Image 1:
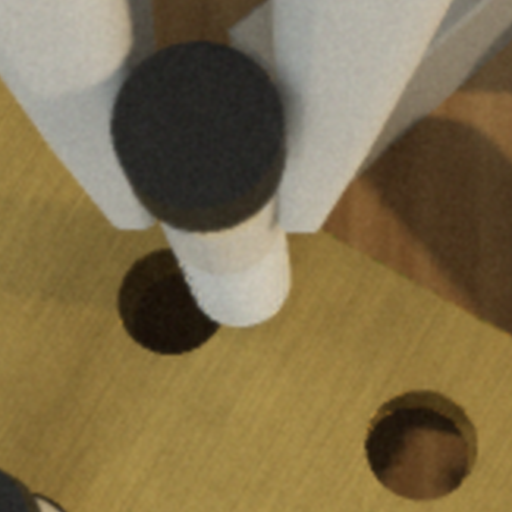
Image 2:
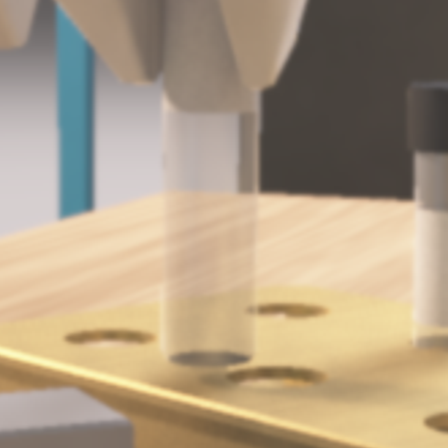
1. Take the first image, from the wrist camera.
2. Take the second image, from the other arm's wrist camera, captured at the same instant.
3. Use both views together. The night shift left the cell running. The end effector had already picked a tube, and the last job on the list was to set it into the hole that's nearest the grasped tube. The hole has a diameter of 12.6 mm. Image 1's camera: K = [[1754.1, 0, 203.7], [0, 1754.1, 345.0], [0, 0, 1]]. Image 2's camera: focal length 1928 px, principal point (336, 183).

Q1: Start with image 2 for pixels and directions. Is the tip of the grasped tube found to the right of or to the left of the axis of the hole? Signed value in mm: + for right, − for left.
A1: -8
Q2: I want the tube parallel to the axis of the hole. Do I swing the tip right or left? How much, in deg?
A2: 0°
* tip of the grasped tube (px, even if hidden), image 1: (240, 278)
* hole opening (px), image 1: (171, 300)
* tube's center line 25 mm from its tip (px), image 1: (226, 228)
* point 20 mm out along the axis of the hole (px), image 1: (153, 265)
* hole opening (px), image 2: (277, 376)
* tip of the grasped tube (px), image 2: (209, 358)
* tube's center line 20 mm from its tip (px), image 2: (210, 194)
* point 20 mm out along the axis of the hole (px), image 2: (279, 212)
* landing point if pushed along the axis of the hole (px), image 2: (209, 375)
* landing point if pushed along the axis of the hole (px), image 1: (241, 281)
